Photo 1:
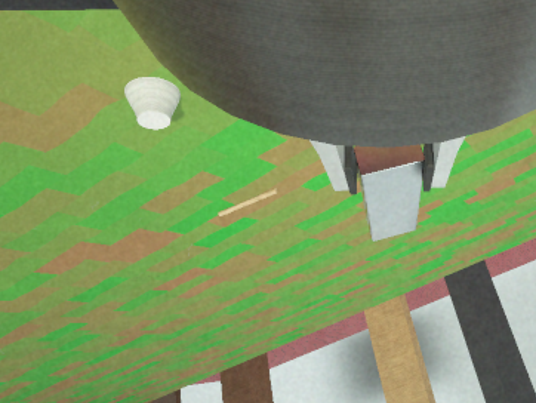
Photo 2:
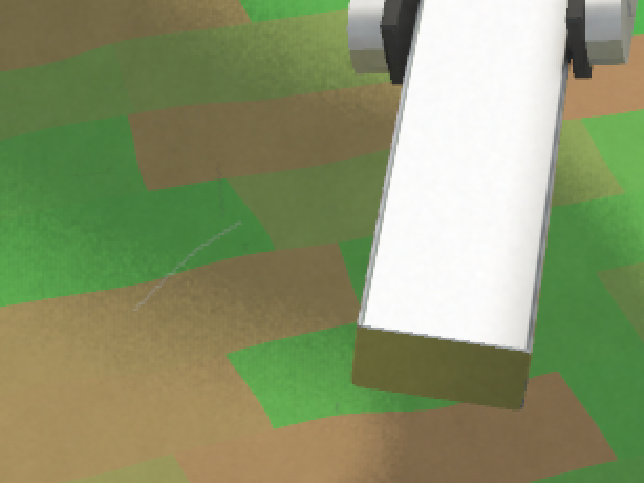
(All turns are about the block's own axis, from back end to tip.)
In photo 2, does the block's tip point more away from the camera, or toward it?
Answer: toward

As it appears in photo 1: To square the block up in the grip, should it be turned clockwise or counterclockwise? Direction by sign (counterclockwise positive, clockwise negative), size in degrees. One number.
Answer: -13.5

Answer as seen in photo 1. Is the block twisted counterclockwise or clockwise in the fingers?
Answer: counterclockwise

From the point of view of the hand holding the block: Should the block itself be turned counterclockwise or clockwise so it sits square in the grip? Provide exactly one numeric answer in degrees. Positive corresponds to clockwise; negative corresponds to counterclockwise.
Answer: +13.5
